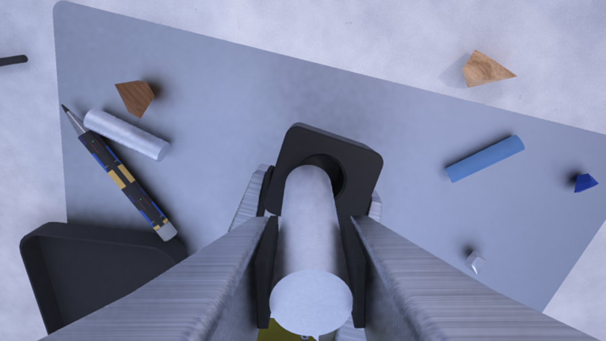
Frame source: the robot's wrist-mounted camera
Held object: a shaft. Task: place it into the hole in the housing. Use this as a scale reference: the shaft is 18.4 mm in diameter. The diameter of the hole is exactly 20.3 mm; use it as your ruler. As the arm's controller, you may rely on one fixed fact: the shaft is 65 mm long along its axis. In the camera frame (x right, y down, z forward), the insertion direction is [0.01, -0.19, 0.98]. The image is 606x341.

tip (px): (308, 186)
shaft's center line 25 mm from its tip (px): (308, 216)
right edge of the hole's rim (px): (344, 179)
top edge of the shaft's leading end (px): (308, 164)
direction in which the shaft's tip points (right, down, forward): [0.00, -0.35, 0.94]
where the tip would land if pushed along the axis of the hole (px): (308, 181)
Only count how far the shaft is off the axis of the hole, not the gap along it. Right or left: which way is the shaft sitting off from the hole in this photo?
left
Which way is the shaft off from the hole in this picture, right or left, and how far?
Left, 5.1 mm
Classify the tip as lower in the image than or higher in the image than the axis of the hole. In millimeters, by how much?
0.9 mm lower
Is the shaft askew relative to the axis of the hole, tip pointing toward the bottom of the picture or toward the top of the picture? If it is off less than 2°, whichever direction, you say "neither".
up
